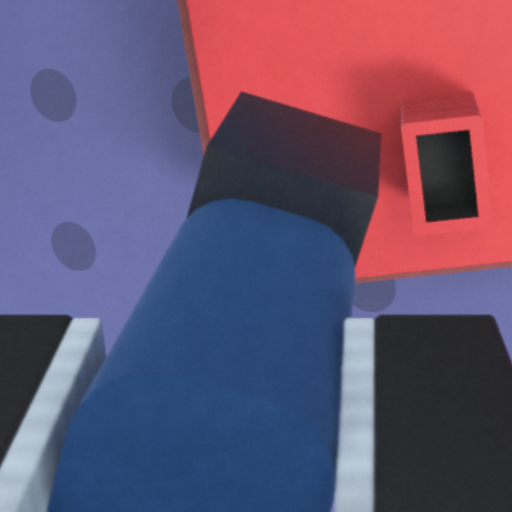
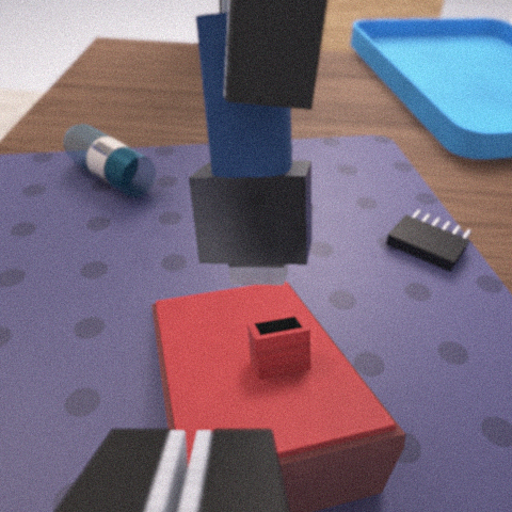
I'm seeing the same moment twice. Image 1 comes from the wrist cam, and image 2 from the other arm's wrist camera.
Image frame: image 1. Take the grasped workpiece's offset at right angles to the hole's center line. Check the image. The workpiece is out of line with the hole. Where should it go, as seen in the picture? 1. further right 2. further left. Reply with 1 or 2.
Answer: 1

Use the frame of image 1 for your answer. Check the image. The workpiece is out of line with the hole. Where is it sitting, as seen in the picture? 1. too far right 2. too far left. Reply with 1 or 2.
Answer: 2

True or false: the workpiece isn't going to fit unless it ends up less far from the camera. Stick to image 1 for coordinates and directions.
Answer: False

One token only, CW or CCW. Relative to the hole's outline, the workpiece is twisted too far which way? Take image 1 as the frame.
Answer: CW

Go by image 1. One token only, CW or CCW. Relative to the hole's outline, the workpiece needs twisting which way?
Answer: CCW

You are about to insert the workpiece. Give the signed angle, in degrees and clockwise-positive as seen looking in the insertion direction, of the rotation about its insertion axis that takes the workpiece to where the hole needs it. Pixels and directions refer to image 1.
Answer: -24°

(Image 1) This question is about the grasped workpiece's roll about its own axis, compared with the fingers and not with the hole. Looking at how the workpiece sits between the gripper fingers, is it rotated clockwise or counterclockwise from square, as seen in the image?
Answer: Clockwise
